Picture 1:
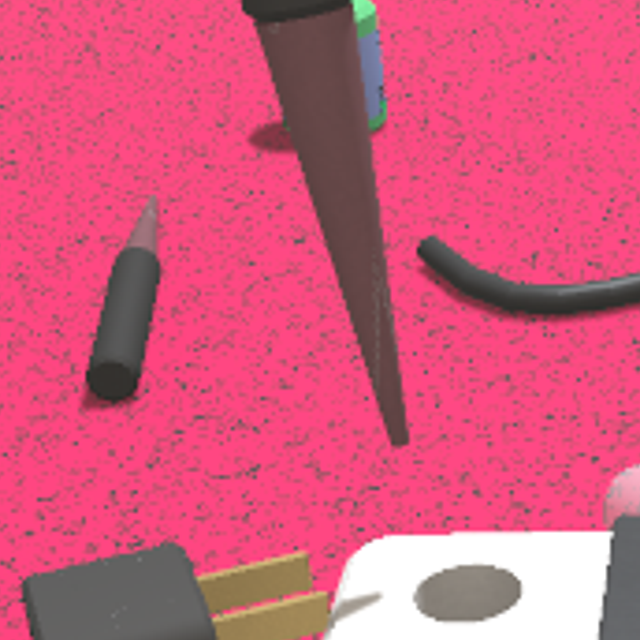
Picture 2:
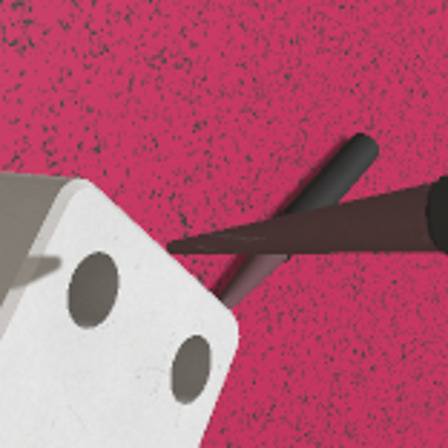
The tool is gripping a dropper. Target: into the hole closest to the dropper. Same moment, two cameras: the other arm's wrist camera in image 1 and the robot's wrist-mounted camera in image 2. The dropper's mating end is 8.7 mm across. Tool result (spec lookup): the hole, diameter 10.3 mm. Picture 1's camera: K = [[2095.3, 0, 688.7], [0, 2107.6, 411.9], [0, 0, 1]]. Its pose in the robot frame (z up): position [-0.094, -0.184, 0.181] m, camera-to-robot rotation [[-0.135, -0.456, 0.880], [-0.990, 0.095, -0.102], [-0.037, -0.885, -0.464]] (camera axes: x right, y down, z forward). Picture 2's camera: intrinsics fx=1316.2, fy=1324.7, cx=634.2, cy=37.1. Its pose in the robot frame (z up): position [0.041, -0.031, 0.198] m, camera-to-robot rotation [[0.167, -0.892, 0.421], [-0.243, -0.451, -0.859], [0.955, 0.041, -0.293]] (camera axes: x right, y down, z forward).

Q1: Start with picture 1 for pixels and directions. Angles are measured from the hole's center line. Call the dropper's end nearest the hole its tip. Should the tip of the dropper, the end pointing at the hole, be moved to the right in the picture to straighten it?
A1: No

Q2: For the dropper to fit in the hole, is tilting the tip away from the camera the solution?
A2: Yes

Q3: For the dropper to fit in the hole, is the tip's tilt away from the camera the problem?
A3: No

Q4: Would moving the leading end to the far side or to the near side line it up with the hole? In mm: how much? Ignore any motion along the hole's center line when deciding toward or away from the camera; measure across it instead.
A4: near side, 6 mm

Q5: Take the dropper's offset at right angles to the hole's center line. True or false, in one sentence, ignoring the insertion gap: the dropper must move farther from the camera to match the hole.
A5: False, it must not move farther from the camera.

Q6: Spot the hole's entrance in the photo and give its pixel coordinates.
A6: [468, 593]

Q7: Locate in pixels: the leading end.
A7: [400, 444]

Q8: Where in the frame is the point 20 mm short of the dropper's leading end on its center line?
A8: [353, 236]

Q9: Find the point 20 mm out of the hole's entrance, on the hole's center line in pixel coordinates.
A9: [448, 402]

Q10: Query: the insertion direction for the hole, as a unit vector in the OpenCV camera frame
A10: [0.04, 0.88, 0.46]

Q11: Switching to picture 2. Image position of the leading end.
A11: [170, 247]

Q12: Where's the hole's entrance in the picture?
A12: [93, 290]

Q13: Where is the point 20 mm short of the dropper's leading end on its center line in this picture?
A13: [301, 232]

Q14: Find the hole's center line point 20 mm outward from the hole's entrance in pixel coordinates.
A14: [220, 305]

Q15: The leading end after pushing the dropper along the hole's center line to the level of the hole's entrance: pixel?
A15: [86, 239]

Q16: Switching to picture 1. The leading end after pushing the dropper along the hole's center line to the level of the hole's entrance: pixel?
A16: [414, 567]

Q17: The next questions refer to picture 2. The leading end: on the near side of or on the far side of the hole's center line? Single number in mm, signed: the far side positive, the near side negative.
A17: -3

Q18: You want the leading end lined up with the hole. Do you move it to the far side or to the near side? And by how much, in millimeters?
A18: far side, 3 mm
